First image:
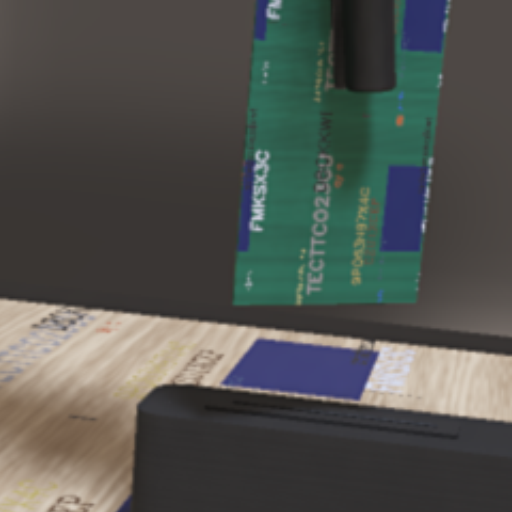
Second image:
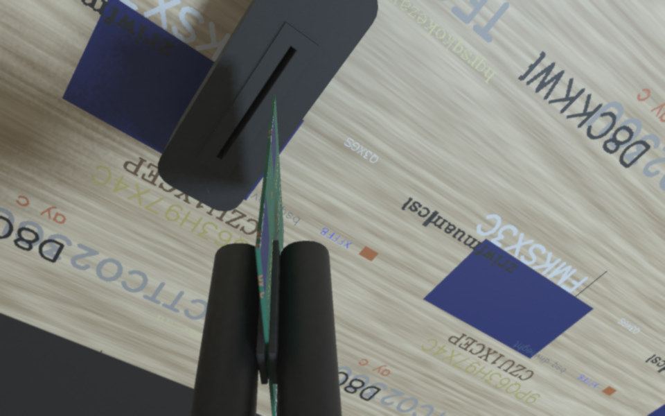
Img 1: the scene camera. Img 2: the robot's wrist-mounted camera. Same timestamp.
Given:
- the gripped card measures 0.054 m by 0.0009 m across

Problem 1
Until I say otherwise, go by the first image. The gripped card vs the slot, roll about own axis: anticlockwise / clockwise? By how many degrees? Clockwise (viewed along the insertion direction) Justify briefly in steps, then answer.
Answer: Across its tip, its midline runs from (237, 305) to (410, 302)
Matched to the slot, that would run from (228, 293) to (426, 314)
So it's rolled about 36° anticlockwise
So: 36 deg anticlockwise
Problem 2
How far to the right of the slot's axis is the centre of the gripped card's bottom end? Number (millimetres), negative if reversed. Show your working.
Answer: Tip at (326, 303), slot at (333, 413)
Gap along the axis ≈ 32.2 mm
Pushed straight in, it lands at (315, 425)
Its miss has a component of 16.9 px to the left
Scale that way ≈ 3.76 px/mm
Offset = 16.9 / 3.76 = 4.5 mm
So: -4.5
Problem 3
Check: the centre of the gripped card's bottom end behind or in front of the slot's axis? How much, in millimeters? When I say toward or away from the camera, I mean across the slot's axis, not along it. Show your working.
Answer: The first image: tip at (326, 303), slot at (333, 413)
The second image: tip at (278, 167), slot at (254, 106)
Let g be the gap along the axis, d the offset away from the first image's camera, and s the offset to the right in the first image
s ≈ -4.5 mm
In the first image it looks 27.8 mm out along the axis: 0.97 g + 0.24 d = 27.8
In the second image it looks 12.6 mm across the axis (right is positive): -0.96 d + 0.27 s = 12.6
Solving: g = 32.2 mm, d = -14.4 mm
So: 14.4 mm in front
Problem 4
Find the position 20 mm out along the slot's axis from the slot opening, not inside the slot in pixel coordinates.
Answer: (340, 341)
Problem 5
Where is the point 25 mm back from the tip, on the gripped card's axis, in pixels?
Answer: (335, 205)
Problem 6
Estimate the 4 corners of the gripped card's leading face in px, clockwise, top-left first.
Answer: (236, 304), (409, 302), (411, 303), (238, 305)
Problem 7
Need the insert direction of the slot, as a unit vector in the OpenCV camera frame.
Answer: [-0.08, 0.95, 0.30]
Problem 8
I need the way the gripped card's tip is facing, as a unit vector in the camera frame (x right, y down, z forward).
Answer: [-0.08, 0.95, 0.30]
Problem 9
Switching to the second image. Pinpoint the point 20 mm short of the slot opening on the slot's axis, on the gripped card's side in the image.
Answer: (250, 125)
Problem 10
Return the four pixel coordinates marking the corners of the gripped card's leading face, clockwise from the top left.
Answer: (273, 98), (275, 98), (283, 227), (281, 227)
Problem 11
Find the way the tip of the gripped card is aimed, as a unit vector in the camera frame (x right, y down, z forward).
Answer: [-0.05, -0.53, 0.85]
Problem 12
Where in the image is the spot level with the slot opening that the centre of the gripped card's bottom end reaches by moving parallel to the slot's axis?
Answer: (281, 132)
